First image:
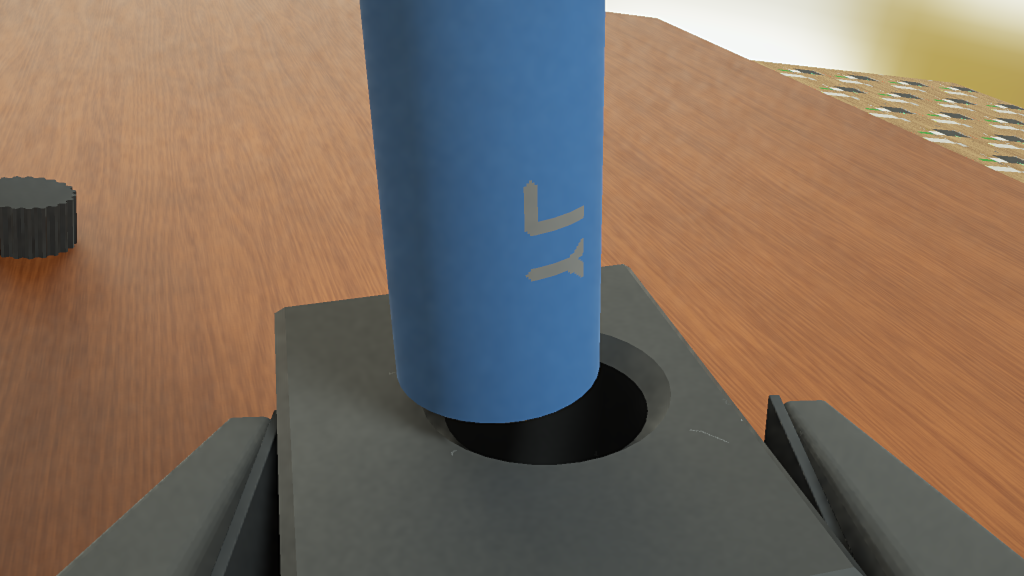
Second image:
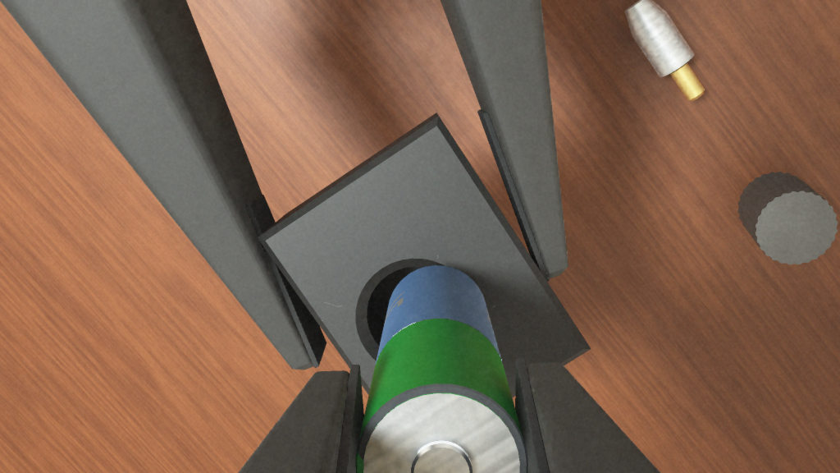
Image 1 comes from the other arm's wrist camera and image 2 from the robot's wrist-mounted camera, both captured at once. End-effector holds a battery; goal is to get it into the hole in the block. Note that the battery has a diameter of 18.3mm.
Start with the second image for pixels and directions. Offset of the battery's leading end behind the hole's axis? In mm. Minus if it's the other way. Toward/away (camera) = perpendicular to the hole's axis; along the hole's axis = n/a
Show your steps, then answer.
The second image: tip at [437, 313], hole at [415, 317]
The first image: tip at [497, 366], hole at [545, 387]
Let g be the gap along the axis, d the offset away from the second image's camera, and s the offset to the right in the second image
s ≈ 4.0 mm
In the second image it looks -1.0 mm out along the axis: 0.27 g + 0.96 d - 0.05 s = -1.0
In the first image it looks 2.0 mm out along the axis: 0.84 g + 0.52 d + 0.18 s = 2.0
Solving: g = 2.5 mm, d = -1.5 mm
Answer: -1.5

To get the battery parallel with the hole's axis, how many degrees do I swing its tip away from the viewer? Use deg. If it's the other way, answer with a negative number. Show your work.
If it were straight, the battery would be seen about 15° from end-on
It's seen about 14° from end-on
Its tail end leans 15 - 14 = 1° toward the viewer, so its tip points away from the viewer
Answer: -1

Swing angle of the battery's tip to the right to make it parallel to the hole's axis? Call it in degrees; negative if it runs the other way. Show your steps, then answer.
Tip at [437, 313]
50 mm back along its center line: [440, 414]
If it were straight, that would be at [442, 421]
The difference has a component of 2.3 px to the left
At about 8.09 px/mm, that's 2.3 / 8.09 = 0.3 mm
Its tail end leans asin(0.3 / 50) = 0° that way
Answer: 0
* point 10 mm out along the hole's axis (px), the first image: [543, 291]
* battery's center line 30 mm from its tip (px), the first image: [484, 34]
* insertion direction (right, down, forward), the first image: [0.03, 0.89, 0.46]
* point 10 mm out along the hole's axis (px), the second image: [415, 333]
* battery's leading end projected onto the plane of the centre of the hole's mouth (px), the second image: [436, 310]
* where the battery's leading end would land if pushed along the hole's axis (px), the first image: [498, 388]
